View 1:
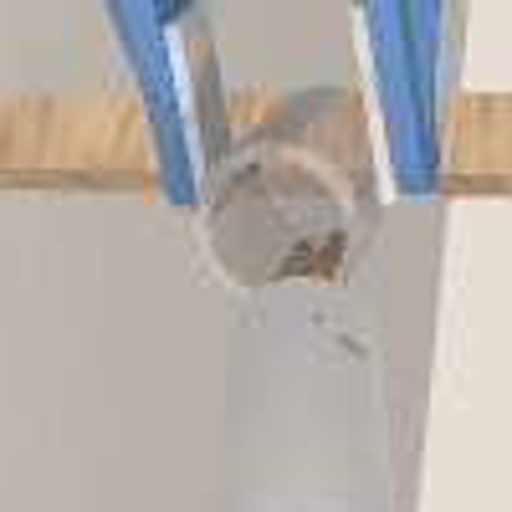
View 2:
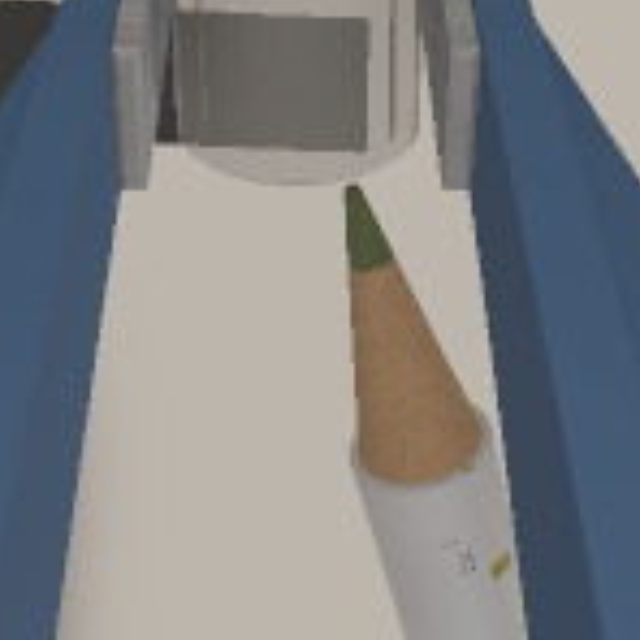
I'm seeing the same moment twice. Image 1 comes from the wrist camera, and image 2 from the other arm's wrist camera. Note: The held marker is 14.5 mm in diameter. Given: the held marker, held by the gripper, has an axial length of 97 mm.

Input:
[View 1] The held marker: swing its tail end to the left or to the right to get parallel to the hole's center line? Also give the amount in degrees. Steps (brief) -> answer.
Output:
Leading end at (303, 246)
50 mm back along its center line: (304, 415)
If it were straight, that would be at (182, 410)
The difference has a component of 118.5 px to the right
At about 10.87 px/mm, that's 118.5 / 10.87 = 10.9 mm
Its tail end leans asin(10.9 / 50) = 13° that way, so its leading end points to the left
=> 13° left
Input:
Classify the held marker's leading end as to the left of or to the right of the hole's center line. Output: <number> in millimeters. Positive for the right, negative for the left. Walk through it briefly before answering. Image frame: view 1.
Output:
Leading end at (303, 246), hole at (276, 228)
Gap along the axis ≈ 6.7 mm
Pushed straight in, it lands at (315, 229)
Its miss has a component of 39.2 px to the right
Scale that way ≈ 8.25 px/mm
Offset = 39.2 / 8.25 = 4.8 mm
=> 4.8
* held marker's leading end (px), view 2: (351, 188)
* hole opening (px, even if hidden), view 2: (298, 127)
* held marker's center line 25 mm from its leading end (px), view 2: (406, 390)
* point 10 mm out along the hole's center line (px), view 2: (299, 221)
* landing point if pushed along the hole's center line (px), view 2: (352, 124)
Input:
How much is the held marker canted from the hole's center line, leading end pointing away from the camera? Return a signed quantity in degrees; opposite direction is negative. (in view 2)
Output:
-2
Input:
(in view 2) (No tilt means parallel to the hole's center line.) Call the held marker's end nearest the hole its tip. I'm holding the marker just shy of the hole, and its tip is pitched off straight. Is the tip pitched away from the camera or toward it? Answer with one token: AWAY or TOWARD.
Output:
TOWARD
